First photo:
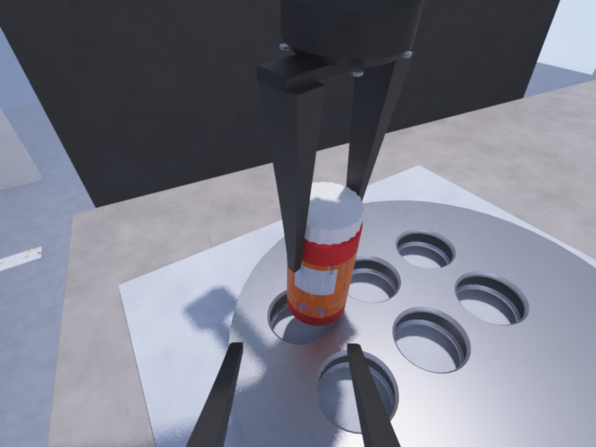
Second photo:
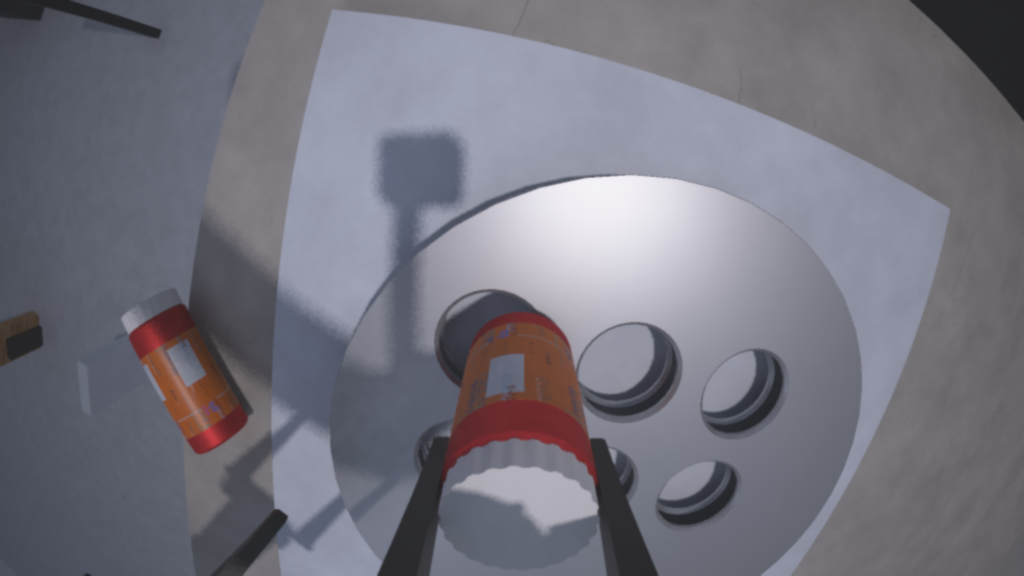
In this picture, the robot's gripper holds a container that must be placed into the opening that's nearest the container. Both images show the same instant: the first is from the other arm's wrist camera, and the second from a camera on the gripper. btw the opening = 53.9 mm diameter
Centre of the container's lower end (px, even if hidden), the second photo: (520, 357)
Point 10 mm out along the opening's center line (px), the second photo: (490, 353)
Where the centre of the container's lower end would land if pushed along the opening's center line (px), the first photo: (316, 305)
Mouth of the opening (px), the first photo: (301, 313)
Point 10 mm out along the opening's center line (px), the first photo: (300, 306)
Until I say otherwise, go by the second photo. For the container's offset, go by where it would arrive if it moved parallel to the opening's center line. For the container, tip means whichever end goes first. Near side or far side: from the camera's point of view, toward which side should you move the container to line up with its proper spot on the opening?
Near side
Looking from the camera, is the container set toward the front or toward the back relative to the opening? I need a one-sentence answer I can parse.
It is set toward the back.
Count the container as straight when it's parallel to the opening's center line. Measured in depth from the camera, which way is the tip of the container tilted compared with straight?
Toward the camera
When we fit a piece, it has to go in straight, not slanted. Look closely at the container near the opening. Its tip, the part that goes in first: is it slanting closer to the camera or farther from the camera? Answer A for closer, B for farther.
A
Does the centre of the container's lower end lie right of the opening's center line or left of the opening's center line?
Right
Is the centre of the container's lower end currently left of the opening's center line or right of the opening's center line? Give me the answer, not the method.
Right
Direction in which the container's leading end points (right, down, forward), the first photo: [-0.02, 0.72, 0.69]
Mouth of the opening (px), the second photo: (491, 345)
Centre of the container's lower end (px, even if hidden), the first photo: (316, 300)
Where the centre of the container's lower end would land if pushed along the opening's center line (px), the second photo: (520, 352)
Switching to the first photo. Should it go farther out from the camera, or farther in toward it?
Farther in toward the camera, 8 mm.
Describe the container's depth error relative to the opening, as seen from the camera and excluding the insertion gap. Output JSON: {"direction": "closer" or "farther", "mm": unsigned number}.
{"direction": "farther", "mm": 8}
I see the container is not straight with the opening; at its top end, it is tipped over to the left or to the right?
It is tipped to the right.
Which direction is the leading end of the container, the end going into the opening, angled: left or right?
left
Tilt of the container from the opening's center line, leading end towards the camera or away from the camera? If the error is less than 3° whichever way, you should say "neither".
Away
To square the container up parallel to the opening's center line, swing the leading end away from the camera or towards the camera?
Towards
